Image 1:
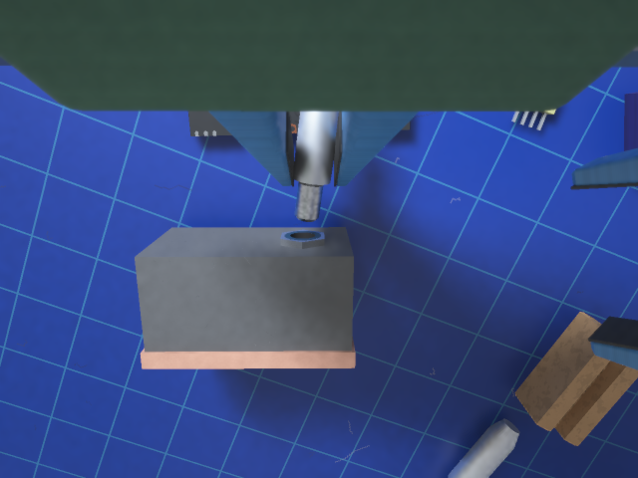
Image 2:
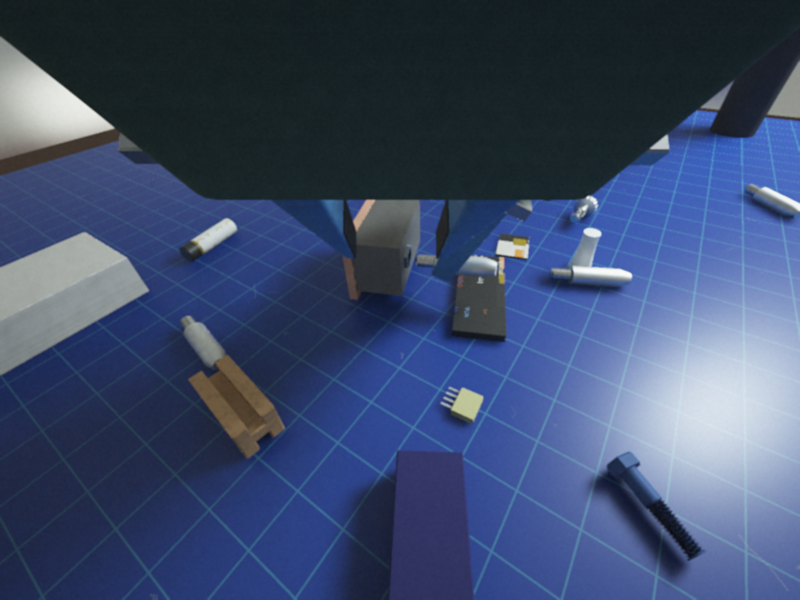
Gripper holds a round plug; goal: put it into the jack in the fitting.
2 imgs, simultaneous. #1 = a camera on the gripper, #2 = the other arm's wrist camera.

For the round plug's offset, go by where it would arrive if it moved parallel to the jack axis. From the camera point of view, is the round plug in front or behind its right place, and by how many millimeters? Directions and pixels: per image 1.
Behind, 1.6 mm

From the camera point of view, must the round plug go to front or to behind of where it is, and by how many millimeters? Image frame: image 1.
To front, 1.6 mm

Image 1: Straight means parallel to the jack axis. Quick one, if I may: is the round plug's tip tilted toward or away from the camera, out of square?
Away

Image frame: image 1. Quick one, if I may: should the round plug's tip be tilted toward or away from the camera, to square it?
Toward

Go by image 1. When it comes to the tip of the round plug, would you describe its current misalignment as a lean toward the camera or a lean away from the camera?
Away

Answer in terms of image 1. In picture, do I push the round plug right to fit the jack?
No

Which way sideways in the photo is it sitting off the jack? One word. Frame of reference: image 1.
right

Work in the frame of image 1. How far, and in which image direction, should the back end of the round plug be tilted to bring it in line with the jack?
8° to the left
